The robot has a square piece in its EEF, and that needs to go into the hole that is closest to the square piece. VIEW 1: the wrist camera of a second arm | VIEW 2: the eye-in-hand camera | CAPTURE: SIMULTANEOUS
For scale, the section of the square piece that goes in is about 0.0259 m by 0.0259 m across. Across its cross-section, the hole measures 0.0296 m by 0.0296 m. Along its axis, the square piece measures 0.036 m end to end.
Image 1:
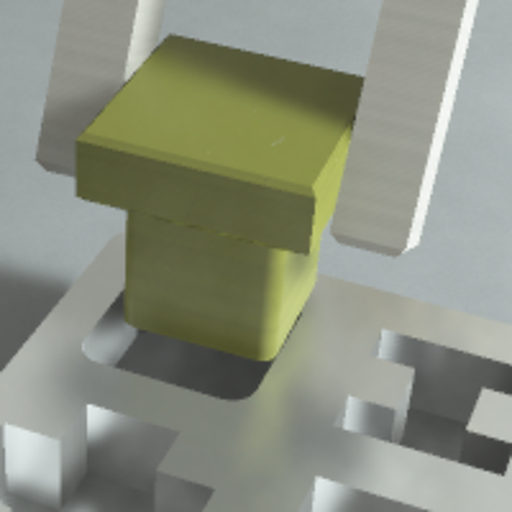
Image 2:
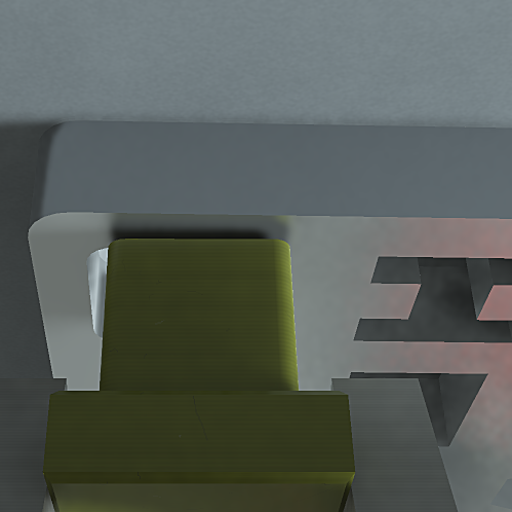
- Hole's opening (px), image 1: (194,328)
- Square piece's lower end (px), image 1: (221,299)
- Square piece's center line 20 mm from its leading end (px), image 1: (229,196)
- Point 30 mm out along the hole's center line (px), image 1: (203,169)
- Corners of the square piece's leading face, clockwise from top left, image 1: (176,240), (319,276), (271,364), (119,323)
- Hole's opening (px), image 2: (185,298)
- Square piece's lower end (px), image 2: (199,285)
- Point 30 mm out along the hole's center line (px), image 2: (183,490)
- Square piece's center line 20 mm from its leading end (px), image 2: (199,412)
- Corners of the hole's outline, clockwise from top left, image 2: (85,247), (288,250), (272,343), (94,341)
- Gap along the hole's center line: 2 mm
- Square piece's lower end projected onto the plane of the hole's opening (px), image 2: (199,275)
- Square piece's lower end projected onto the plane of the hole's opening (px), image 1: (221,307)
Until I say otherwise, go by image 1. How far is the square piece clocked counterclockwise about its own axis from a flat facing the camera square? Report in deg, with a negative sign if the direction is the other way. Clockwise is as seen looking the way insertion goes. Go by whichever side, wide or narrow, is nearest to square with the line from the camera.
-17.2
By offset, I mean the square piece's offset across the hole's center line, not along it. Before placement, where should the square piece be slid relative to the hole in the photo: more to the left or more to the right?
It should be slid more to the left.
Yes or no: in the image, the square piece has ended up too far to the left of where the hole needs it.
No
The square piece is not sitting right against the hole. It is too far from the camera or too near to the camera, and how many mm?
Too far from the camera, by 6 mm.
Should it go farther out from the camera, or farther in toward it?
Farther in toward the camera, 6 mm.
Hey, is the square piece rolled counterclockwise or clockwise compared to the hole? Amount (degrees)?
1.6 degrees counterclockwise
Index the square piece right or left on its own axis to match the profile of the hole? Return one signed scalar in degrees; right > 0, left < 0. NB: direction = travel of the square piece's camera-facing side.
-1.6
